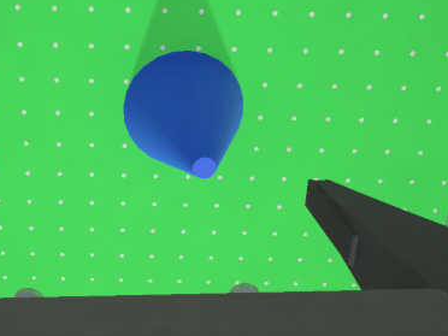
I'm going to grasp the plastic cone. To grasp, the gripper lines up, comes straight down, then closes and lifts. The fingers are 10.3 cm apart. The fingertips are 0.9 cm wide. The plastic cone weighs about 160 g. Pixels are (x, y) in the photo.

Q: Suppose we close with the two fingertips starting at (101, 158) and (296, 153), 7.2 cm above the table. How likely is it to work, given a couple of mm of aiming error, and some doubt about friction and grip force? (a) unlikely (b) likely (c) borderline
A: b
